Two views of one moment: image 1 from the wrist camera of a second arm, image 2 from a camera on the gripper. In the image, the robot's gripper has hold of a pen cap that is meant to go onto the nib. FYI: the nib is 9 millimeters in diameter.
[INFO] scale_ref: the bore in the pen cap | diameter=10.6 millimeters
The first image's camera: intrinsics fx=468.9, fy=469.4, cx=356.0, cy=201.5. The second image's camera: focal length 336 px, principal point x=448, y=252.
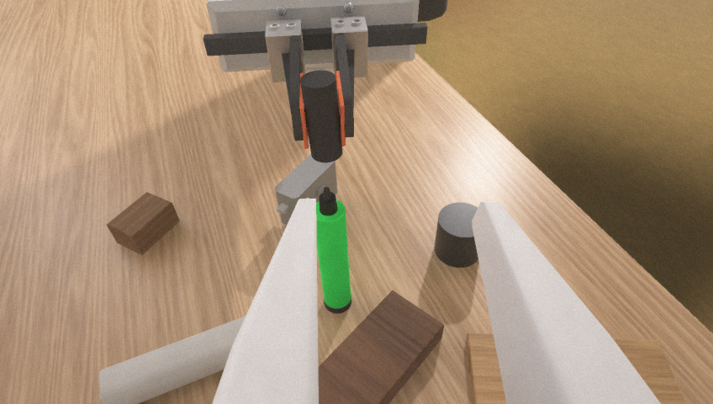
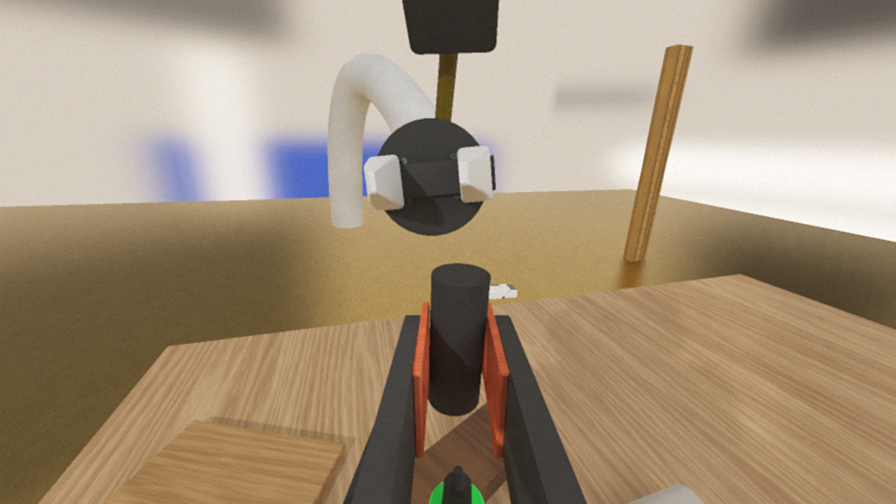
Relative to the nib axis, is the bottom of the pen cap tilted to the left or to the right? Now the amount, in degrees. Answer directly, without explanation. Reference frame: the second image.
1.3° left

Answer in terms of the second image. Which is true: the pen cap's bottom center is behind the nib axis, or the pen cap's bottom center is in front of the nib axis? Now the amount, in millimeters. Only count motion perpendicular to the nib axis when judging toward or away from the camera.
2.7 mm behind

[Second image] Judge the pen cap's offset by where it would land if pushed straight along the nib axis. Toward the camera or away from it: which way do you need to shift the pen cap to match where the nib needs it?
Toward

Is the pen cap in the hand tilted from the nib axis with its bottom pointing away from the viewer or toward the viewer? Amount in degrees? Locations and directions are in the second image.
0.8° away
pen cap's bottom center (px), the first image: x=327, y=153
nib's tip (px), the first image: x=326, y=188
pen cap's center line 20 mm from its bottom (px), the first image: x=322, y=113
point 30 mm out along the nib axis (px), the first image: x=321, y=137
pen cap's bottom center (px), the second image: x=453, y=396
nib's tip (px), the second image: x=458, y=470
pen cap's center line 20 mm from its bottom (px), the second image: x=457, y=332
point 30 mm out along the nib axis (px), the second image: x=461, y=383
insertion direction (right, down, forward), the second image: [-0.02, 0.94, 0.33]
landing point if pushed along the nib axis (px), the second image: x=451, y=460
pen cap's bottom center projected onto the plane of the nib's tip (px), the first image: x=330, y=192
